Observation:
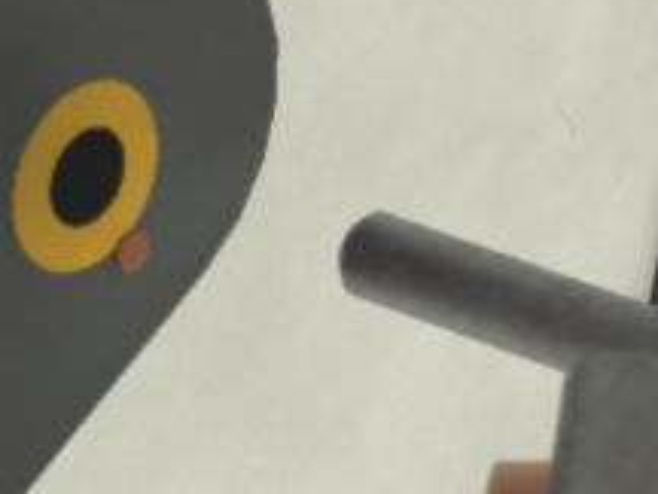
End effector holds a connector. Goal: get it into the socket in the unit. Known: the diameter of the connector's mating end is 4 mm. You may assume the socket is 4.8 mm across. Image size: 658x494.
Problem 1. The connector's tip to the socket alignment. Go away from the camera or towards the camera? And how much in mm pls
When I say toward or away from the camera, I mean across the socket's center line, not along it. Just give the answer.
towards, 4 mm
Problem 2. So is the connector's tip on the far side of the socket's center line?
yes
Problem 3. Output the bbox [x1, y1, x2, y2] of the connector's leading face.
[337, 219, 375, 279]
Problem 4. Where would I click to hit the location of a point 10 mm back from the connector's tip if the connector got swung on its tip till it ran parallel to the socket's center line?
(551, 319)
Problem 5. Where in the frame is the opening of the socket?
(87, 176)
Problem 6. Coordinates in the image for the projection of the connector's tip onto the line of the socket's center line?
(307, 256)
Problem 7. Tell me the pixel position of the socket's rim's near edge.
(53, 165)
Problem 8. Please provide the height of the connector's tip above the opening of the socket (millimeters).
12 mm
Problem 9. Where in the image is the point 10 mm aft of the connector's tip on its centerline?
(551, 319)
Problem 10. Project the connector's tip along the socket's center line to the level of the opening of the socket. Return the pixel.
(143, 173)
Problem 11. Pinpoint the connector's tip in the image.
(356, 249)
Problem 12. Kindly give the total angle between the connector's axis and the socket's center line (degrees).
0 deg
